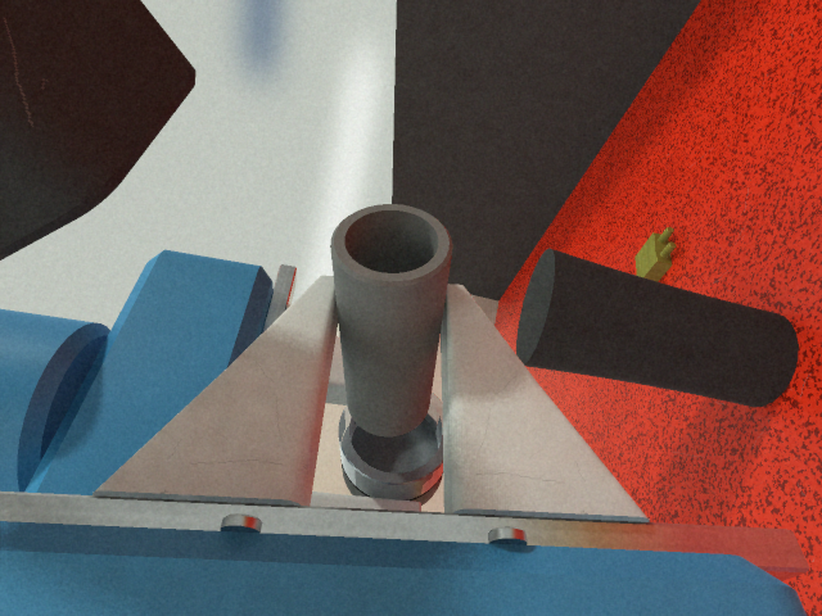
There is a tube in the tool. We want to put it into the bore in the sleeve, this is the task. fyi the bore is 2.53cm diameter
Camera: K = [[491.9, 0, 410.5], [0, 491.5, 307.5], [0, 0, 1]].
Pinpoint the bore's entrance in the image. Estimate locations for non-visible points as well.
(396, 427)
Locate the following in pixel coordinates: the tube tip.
(388, 398)
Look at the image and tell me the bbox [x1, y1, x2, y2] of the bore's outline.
[349, 387, 442, 473]
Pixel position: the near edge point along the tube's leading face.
(385, 436)
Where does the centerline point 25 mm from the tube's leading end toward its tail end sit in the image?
(389, 342)
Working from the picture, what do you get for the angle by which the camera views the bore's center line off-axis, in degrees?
26.9°
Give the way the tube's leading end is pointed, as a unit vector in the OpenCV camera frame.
[-0.04, 0.65, 0.76]
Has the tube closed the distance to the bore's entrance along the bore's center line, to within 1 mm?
No
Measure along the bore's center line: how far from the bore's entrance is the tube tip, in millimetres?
7.0 mm
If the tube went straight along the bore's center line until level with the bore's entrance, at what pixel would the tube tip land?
(388, 411)
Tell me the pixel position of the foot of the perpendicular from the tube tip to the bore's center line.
(397, 415)
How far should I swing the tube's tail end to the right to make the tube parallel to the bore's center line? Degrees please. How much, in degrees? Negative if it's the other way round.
1.1
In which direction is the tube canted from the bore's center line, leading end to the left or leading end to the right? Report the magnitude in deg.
Right, 1.1°
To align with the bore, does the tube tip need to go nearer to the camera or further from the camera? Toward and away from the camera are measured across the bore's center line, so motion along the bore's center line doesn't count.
Nearer
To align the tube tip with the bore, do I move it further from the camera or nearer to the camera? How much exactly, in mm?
Nearer, 4.9 mm
